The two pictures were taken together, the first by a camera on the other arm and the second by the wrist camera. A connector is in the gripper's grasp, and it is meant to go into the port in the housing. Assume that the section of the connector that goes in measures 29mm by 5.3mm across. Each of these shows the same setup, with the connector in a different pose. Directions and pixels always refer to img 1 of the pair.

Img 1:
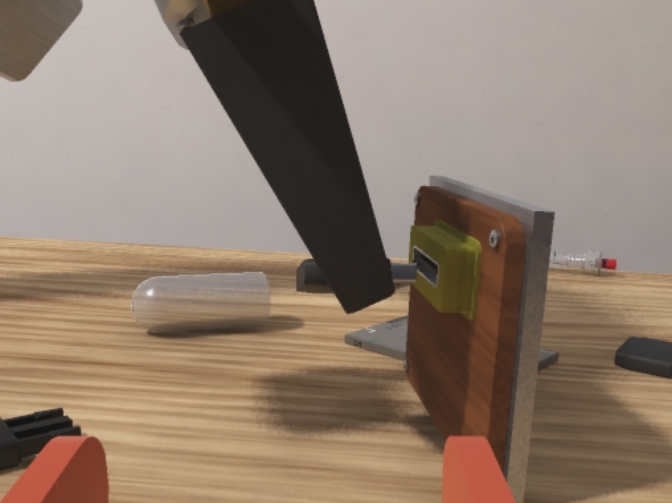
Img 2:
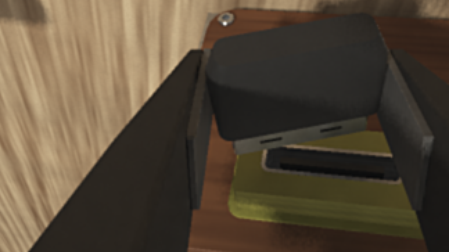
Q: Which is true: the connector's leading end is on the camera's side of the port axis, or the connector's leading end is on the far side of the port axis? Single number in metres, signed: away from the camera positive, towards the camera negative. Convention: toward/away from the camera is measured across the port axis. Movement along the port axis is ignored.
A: -0.007
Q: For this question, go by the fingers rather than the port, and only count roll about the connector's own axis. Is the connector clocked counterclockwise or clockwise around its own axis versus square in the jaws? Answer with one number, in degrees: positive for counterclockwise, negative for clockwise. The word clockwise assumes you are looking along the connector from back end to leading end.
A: +10
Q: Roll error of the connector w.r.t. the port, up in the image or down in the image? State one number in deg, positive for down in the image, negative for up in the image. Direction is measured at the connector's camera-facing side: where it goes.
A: -18
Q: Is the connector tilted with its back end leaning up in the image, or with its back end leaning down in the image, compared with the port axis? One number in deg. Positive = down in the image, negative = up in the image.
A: 0
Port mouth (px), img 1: (424, 265)
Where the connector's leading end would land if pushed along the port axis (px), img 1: (430, 277)

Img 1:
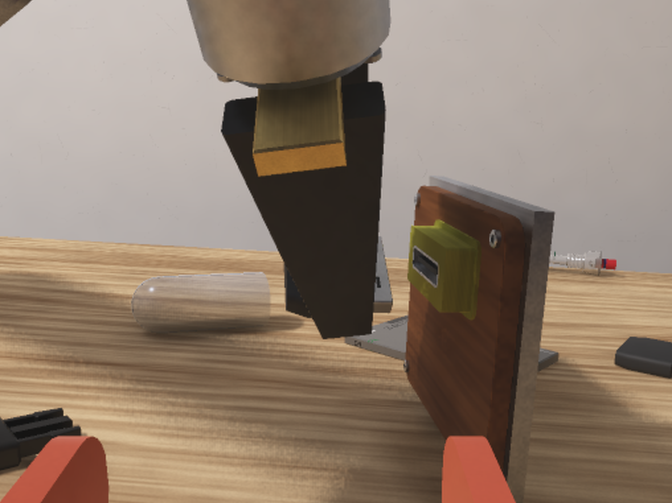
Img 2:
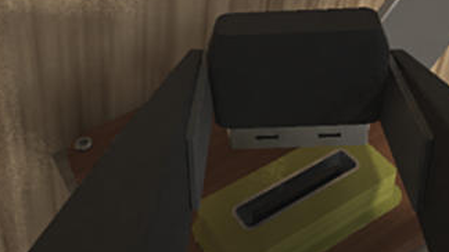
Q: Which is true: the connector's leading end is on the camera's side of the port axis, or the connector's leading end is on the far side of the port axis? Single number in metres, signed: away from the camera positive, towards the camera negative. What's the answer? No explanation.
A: +0.003
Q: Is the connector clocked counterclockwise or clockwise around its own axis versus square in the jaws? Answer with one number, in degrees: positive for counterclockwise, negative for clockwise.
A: 0
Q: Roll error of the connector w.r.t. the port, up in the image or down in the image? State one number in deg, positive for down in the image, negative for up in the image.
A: +33
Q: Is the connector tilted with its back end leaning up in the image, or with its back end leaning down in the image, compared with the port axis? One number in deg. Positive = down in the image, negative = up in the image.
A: -1
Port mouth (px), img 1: (424, 265)
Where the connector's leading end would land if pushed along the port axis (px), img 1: (422, 273)

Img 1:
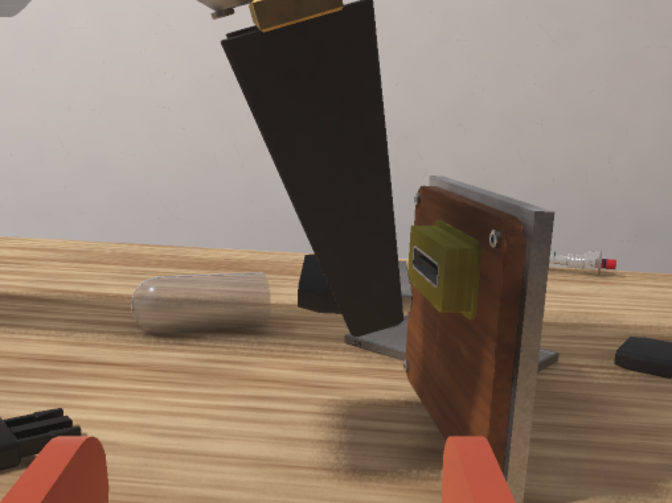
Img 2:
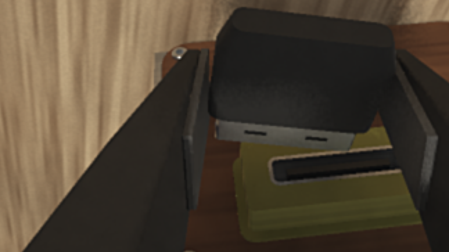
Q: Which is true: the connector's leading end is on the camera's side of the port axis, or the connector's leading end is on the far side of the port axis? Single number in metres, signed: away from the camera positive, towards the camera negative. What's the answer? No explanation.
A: -0.011
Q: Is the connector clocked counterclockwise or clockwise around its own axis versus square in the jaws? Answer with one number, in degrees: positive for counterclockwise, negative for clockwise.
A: 0
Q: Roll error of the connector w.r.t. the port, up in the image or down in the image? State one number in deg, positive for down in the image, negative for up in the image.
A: +7
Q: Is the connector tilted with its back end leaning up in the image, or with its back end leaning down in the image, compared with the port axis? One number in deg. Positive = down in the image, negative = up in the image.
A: -2
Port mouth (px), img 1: (424, 265)
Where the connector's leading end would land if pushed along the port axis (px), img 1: (434, 285)

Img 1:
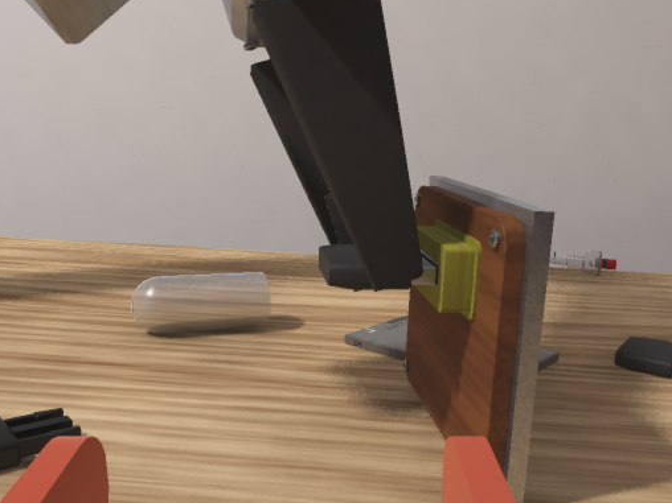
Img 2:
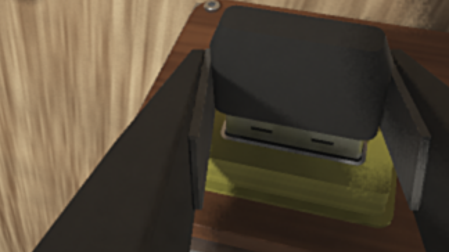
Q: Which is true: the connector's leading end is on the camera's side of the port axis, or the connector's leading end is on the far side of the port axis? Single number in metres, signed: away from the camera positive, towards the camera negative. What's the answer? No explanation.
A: 0.000
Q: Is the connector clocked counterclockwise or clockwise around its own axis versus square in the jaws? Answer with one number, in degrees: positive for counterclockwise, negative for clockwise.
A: -14
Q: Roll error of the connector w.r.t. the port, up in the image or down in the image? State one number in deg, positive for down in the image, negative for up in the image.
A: 0
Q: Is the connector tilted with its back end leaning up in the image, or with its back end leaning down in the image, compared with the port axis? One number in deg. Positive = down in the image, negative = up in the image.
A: 0
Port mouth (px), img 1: (424, 265)
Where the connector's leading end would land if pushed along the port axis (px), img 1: (424, 266)

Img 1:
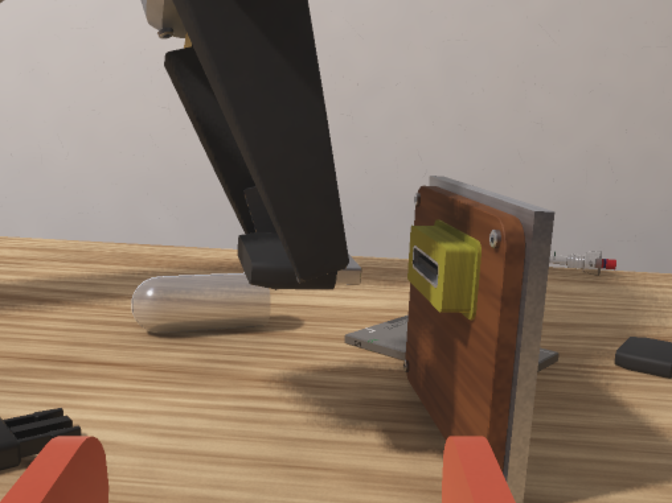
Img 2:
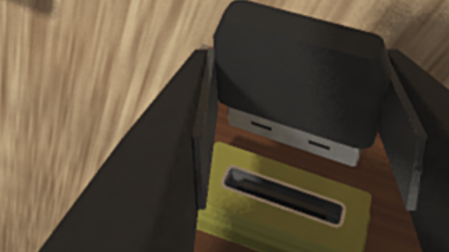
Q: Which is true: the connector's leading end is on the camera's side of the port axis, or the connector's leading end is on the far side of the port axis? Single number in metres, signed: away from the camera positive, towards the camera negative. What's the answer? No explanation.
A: -0.002
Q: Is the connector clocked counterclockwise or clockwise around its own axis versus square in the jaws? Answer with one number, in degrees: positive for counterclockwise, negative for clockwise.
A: -23
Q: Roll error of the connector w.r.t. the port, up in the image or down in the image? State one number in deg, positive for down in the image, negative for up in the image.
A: +6
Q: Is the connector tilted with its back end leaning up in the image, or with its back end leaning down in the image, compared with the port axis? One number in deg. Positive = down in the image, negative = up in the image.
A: -1
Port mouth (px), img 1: (424, 265)
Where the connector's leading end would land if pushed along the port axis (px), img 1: (426, 262)
